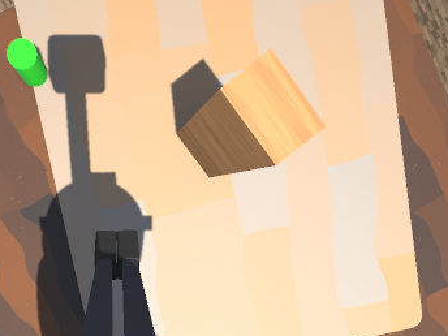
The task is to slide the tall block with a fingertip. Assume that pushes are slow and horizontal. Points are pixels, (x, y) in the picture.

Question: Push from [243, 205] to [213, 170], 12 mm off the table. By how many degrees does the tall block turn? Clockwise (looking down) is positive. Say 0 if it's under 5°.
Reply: 17
